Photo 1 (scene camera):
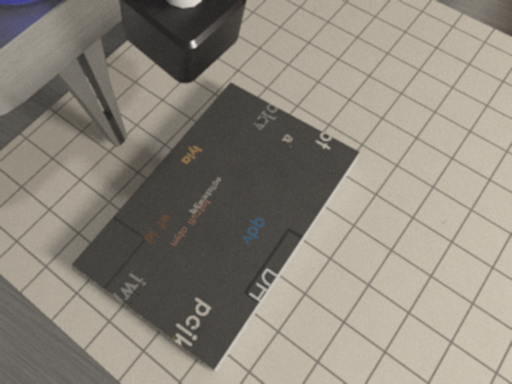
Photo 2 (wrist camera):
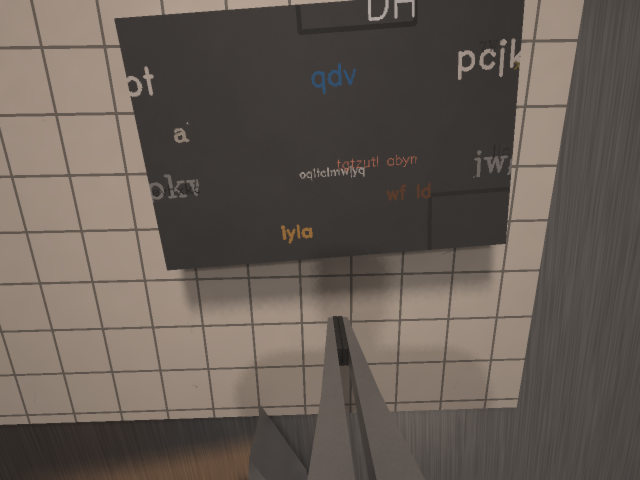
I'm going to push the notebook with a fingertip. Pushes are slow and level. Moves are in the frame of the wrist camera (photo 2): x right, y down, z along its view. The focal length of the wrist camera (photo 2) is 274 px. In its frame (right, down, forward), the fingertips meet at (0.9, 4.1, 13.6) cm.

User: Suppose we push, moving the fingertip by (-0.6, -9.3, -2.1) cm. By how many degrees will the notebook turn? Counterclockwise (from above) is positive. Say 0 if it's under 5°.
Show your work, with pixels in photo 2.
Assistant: The push goes from (337, 323) to (326, 117).
In photo 2, it goes mostly up.
The center of mass is at (328, 144).
The push's line passes through the center of mass.
Pushing up, through the center of mass, slides it with almost no turn.
Answer: 0
